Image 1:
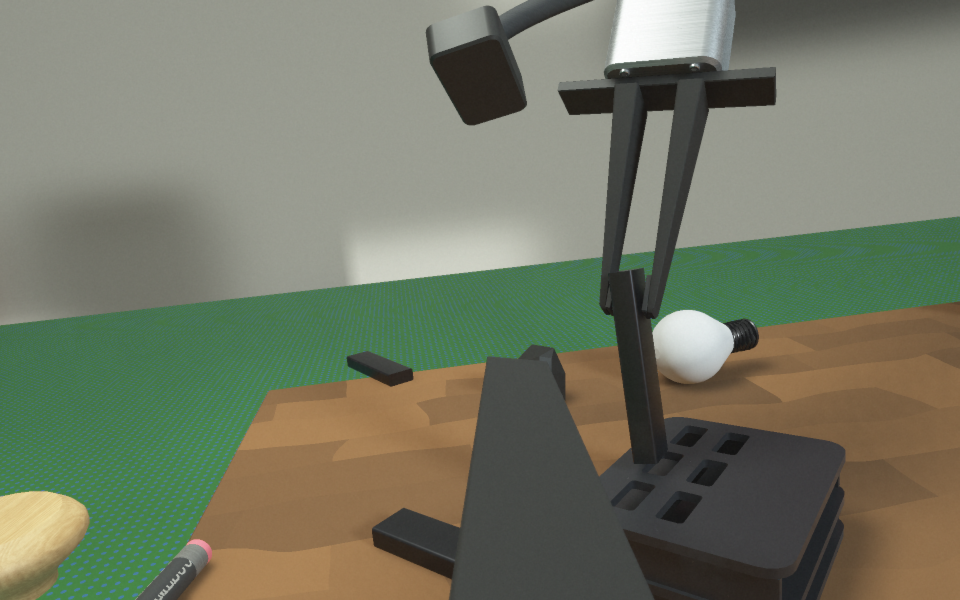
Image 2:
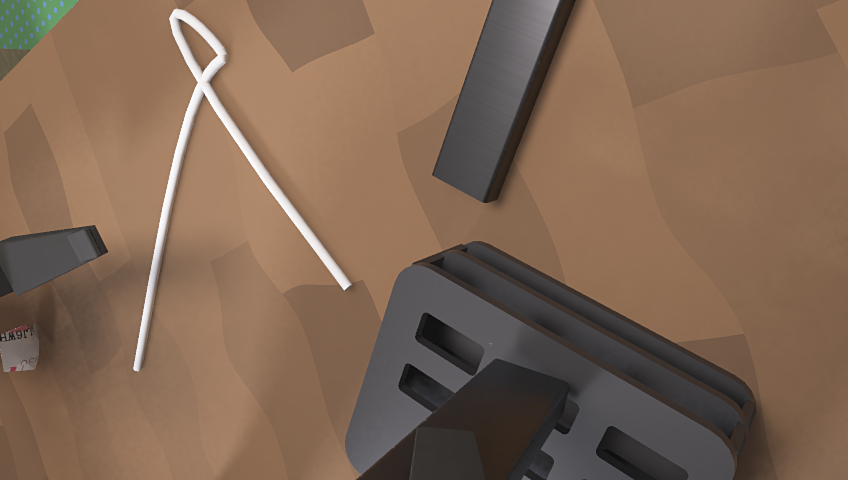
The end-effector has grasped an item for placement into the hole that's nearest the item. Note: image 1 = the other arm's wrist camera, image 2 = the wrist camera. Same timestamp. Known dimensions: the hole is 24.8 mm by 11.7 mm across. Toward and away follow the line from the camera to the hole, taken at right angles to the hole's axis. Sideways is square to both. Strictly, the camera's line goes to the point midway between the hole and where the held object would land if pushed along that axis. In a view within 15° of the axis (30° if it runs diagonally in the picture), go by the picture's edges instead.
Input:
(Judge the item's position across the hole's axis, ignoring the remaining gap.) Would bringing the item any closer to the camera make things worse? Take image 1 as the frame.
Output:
Yes

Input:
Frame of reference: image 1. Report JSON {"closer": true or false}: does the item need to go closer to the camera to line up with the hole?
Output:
{"closer": false}

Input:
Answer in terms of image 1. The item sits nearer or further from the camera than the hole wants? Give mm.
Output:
Nearer, 2 mm.

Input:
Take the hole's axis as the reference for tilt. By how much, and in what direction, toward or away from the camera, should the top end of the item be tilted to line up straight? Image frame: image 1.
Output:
9° toward the camera

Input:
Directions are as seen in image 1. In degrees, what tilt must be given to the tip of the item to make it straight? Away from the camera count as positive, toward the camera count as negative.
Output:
+9°

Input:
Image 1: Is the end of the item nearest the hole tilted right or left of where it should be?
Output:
right

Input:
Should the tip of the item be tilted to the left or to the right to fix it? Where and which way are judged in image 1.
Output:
The tip should be tilted to the left.

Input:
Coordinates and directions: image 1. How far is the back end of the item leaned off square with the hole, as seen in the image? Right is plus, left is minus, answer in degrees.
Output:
-5°

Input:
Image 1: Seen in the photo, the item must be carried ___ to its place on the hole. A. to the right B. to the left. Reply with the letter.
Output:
A
